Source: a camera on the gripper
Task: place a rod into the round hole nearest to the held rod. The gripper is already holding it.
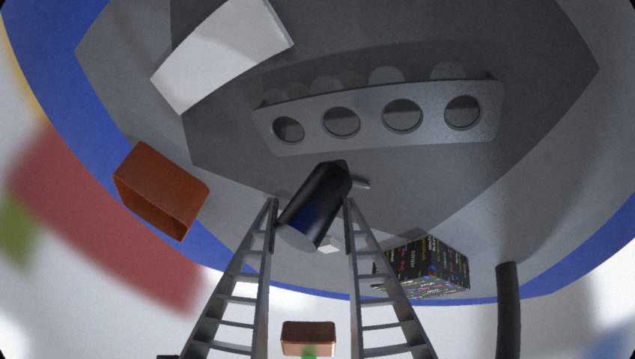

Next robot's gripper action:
Tilt the rod's back end 15 deg right, pivoting on its leading end. Move the rod 7.0 mm left and 1.5 mm toward the camera. Then guide it straight in.
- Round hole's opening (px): (340, 123)
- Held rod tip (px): (343, 162)
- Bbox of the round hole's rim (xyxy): [322, 108, 358, 137]
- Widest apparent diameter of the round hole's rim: 37 px
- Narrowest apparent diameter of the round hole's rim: 29 px
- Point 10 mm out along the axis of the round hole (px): (338, 132)
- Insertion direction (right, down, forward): [0.22, -0.76, 0.62]
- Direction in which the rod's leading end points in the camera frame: [0.47, -0.67, 0.57]
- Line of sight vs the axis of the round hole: 37 deg
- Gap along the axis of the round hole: 35.0 mm
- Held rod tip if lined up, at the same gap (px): (332, 157)
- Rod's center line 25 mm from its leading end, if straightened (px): (336, 195)
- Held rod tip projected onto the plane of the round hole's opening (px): (349, 127)
